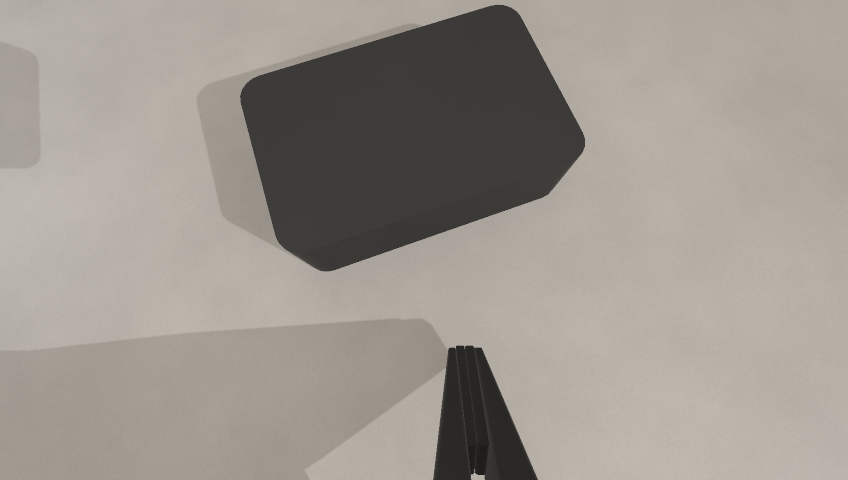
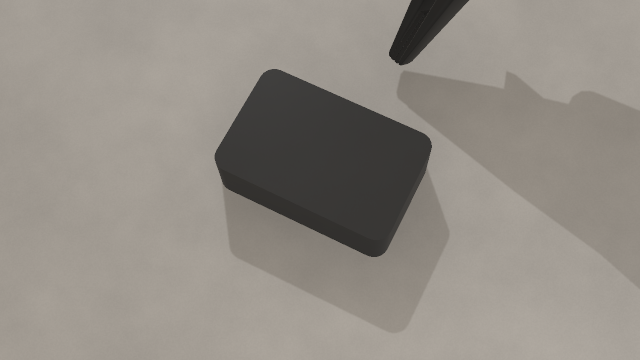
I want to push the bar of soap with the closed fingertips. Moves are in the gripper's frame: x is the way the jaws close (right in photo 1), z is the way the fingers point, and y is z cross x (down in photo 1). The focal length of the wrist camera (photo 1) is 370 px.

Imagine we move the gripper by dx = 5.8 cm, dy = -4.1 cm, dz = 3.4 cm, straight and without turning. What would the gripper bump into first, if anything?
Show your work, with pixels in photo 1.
Path of the gripper's tip: (463, 359) to (641, 184)
Height above the table: 1.0 cm to 1.1 cm
Nothing is in the way.
Answer: Nothing

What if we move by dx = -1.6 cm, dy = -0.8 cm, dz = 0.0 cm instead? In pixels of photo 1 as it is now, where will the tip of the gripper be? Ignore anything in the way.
(406, 338)
